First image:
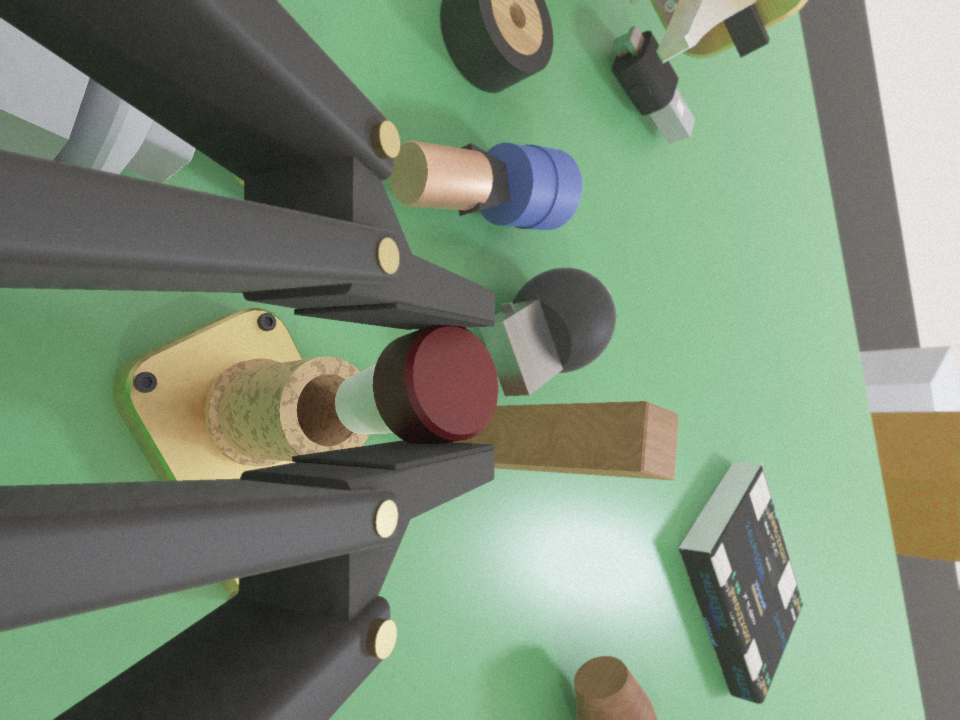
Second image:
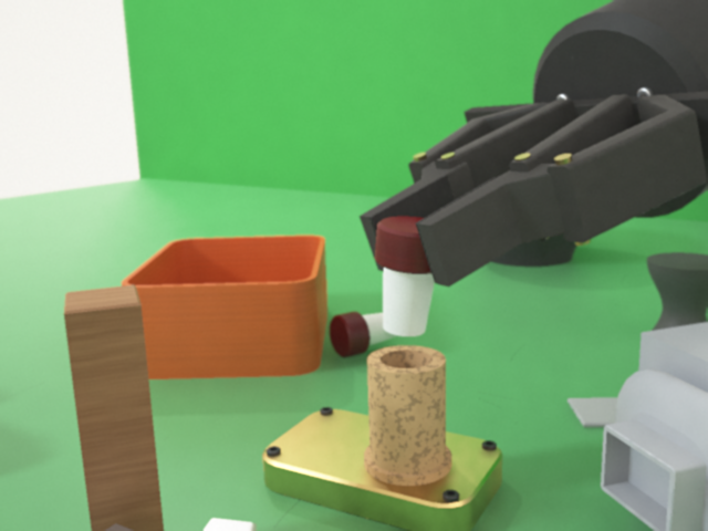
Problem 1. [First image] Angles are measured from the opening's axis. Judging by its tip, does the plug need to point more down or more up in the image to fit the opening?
up

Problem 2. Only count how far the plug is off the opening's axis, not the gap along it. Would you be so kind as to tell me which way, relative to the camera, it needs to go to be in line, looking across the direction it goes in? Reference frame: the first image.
Toward the camera

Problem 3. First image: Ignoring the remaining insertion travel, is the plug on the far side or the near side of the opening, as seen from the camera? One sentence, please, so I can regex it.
It is on the far side.

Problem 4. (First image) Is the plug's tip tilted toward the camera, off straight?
No.

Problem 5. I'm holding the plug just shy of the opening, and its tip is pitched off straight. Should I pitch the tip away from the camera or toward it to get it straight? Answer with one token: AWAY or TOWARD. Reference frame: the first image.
TOWARD

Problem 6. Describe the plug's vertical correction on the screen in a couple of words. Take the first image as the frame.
Move it down

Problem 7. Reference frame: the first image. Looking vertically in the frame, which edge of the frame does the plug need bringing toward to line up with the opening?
The bottom edge

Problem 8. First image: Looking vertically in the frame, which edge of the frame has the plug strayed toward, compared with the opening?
The top edge
